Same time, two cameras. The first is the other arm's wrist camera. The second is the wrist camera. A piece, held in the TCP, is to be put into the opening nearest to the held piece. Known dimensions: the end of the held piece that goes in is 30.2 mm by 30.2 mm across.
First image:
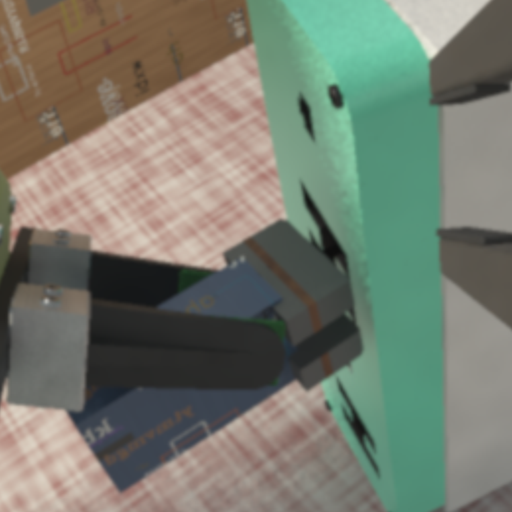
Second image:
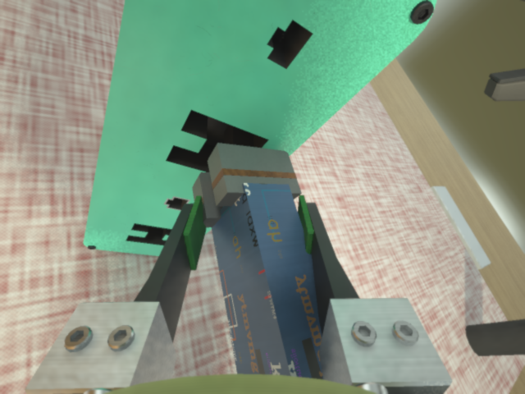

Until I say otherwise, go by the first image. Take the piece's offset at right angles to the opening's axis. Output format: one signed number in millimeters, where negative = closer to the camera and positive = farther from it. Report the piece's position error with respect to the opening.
-6.4

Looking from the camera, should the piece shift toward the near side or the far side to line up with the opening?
Far side

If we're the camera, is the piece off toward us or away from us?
toward us

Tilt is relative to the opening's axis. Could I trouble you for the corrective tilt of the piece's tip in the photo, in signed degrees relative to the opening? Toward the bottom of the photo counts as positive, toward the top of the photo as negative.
+9°

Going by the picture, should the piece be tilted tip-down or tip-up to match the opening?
tip-down

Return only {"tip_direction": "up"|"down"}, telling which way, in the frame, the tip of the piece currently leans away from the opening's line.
{"tip_direction": "up"}

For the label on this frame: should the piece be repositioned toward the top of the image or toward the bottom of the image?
Top

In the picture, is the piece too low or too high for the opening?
It's too low in the picture.

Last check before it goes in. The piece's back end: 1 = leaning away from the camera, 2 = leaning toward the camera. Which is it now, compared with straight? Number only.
2
